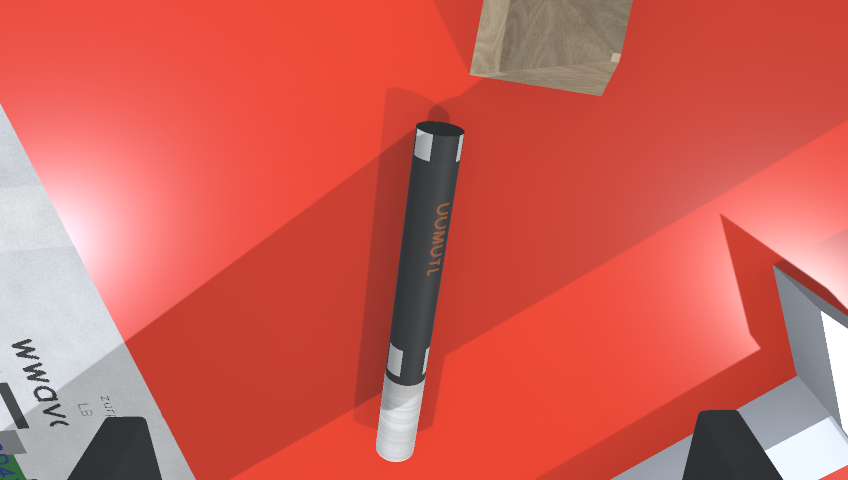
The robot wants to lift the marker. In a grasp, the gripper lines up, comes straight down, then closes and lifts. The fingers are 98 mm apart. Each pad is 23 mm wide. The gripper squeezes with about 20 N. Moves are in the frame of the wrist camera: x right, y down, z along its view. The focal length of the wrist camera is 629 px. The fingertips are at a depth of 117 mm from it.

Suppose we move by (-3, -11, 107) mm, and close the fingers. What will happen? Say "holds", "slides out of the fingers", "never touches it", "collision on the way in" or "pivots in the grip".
never touches it
